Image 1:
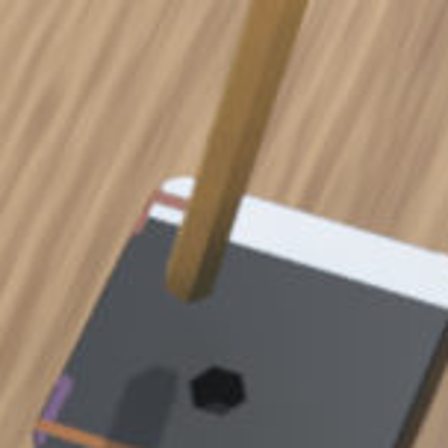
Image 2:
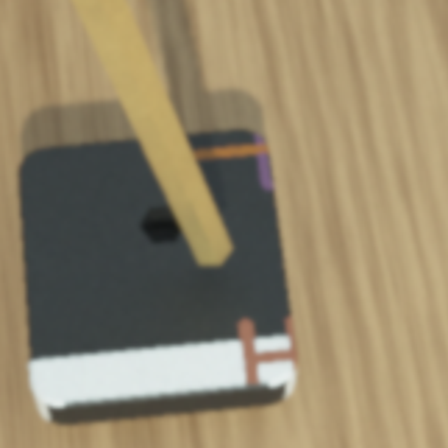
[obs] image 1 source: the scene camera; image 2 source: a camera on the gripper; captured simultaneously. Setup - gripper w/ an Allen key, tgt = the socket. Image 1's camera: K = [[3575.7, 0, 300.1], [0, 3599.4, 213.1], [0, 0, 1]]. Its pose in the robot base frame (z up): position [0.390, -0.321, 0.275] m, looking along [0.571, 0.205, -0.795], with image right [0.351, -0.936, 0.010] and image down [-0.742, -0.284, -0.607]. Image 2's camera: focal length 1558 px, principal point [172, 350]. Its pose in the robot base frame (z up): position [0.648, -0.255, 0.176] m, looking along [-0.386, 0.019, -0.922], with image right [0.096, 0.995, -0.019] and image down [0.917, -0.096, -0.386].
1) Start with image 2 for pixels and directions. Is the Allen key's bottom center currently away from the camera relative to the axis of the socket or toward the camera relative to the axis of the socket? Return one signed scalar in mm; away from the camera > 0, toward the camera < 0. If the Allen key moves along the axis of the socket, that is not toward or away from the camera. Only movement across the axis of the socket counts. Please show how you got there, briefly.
Image 2: bottom at [212, 249], socket at [162, 224]
Image 1: bottom at [188, 283], socket at [217, 390]
Let g be the gap along the axis, d the offset away from image 2's camera, and s the offset to the right in image 2
s ≈ 5.9 mm
In image 2 it looks -3.2 mm out along the axis: 0.46 g + 0.89 d - 0.03 s = -3.2
In image 1 it looks 9.8 mm out along the axis: 0.57 g - 0.74 d + 0.37 s = 9.8
Solving: g = 5.4 mm, d = -6.2 mm
Final answer: -6.2

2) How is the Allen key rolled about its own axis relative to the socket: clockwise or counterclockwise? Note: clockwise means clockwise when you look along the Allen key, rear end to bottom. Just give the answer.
Clockwise

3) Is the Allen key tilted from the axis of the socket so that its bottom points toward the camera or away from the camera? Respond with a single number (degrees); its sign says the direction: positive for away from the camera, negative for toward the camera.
1

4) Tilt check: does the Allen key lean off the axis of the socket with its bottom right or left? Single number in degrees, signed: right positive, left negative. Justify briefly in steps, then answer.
Bottom at [212, 249]
30 mm back along its center line: [154, 121]
If it were straight, that would be at [213, 113]
The difference has a component of 59.5 px left
At about 10.04 px/mm, that's 59.5 / 10.04 = 5.9 mm
Its rear end leans asin(5.9 / 30) = 11° that way, so its bottom points right
Final answer: 11
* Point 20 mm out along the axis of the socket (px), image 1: [215, 258]
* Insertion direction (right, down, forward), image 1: [-0.01, 0.61, 0.79]
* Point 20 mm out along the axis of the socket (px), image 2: [158, 140]
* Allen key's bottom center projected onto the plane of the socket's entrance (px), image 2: [212, 269]
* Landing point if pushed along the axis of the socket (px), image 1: [189, 317]

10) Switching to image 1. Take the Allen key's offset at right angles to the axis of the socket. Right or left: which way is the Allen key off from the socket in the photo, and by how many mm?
Left, 2.5 mm

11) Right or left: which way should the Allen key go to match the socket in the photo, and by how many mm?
Right, 2.5 mm

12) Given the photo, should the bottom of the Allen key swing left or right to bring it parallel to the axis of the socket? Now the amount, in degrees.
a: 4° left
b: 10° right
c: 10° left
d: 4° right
b

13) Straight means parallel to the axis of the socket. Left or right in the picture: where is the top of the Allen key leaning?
Right
